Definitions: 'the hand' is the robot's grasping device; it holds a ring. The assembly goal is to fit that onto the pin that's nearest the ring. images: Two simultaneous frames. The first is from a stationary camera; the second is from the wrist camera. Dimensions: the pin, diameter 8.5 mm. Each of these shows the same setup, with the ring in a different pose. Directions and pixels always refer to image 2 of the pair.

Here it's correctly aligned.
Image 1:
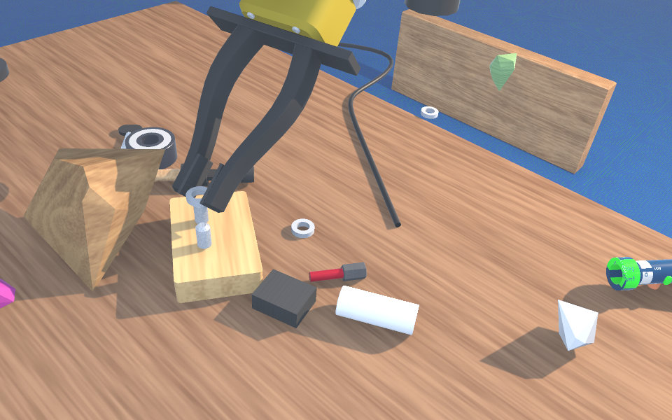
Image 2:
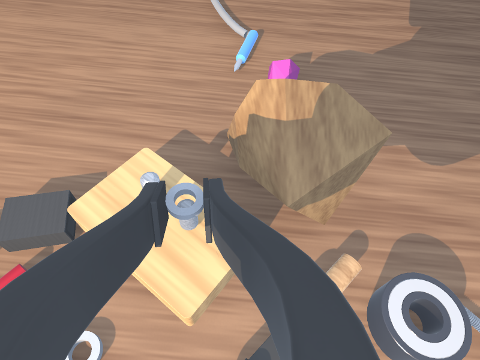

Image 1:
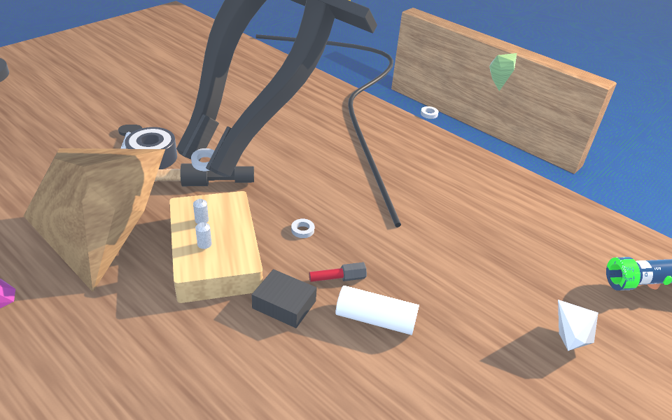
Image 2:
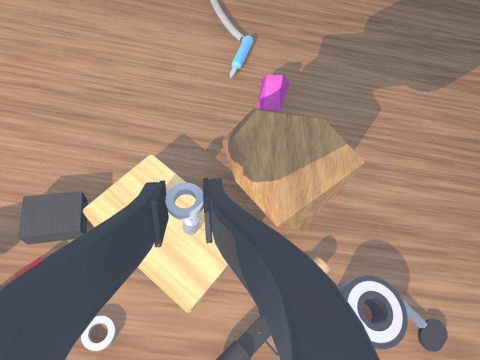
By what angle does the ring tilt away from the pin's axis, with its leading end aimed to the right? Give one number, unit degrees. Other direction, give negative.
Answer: 5

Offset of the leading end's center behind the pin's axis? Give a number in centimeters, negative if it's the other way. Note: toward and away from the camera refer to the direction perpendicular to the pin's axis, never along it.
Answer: -0.52

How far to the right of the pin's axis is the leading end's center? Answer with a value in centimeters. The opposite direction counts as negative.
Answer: -0.26

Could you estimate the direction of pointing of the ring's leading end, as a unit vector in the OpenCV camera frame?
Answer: [-0.05, 0.56, 0.83]

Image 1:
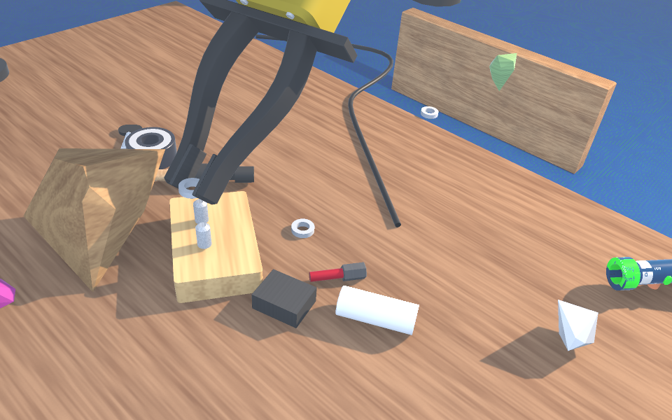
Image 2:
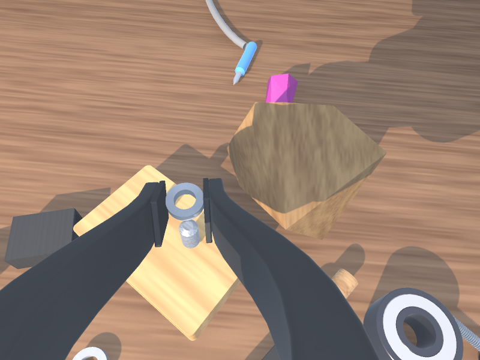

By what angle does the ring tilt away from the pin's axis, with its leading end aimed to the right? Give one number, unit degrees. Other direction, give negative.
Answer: 2

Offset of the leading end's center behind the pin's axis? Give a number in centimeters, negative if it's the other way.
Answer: 0.49

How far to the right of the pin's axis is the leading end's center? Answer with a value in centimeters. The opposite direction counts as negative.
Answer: 0.10

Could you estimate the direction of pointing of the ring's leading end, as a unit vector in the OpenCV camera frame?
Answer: [-0.02, 0.51, 0.86]

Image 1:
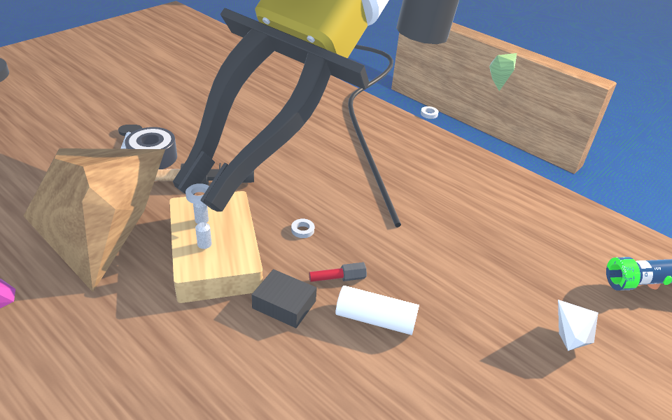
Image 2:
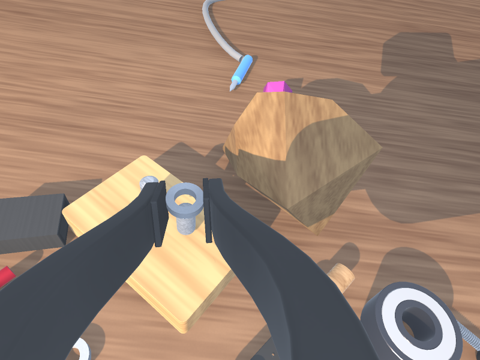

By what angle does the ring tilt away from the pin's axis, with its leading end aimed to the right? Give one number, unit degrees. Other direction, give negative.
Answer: 0

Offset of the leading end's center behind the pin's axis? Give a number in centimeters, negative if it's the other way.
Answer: 0.00

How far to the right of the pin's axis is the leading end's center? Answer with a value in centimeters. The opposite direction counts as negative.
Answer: 0.00

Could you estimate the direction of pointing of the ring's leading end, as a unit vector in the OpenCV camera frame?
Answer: [-0.11, 0.62, 0.77]

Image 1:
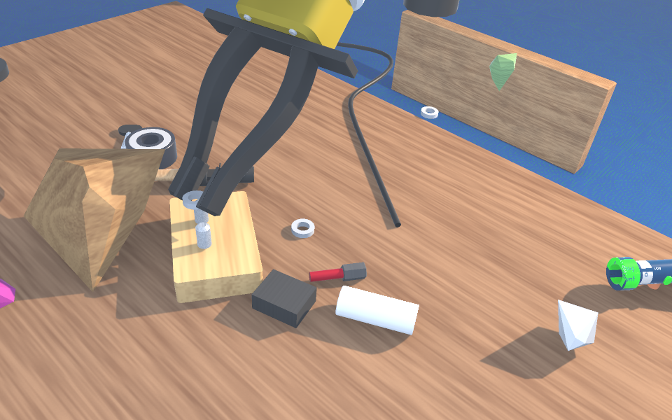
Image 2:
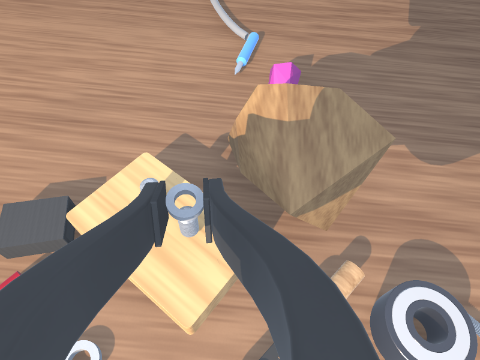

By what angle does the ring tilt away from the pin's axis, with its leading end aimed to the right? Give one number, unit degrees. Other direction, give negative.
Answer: -2

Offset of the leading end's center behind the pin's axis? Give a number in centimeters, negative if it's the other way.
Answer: 0.35

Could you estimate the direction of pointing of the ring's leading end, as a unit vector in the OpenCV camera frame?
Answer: [-0.10, 0.48, 0.87]
